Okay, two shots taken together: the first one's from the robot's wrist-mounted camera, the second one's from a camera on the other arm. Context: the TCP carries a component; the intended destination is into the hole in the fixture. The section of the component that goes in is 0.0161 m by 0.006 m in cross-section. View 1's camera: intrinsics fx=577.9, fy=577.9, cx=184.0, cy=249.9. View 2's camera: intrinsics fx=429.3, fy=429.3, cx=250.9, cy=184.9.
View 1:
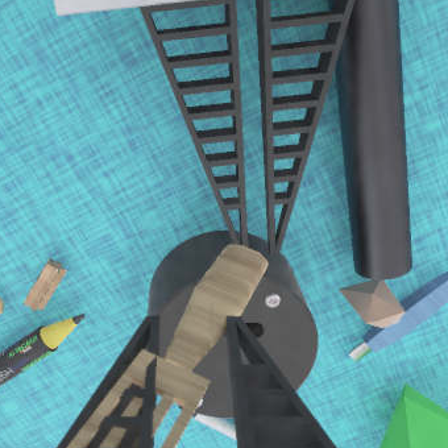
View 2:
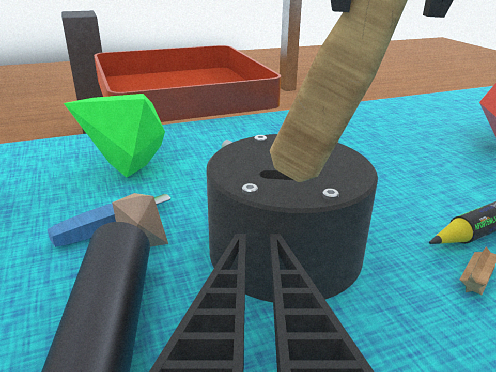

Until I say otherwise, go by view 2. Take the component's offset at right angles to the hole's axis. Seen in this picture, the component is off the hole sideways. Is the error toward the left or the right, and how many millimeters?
Toward the right, 2.7 mm

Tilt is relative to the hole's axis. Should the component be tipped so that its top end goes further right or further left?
left

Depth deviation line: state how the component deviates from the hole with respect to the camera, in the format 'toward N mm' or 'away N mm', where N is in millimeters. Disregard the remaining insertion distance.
toward 48.4 mm

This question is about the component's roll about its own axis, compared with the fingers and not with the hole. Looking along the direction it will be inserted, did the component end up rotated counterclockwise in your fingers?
No

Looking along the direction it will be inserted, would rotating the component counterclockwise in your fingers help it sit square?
Yes

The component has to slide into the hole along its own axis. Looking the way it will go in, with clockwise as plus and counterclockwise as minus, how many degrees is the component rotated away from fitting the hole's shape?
+15°
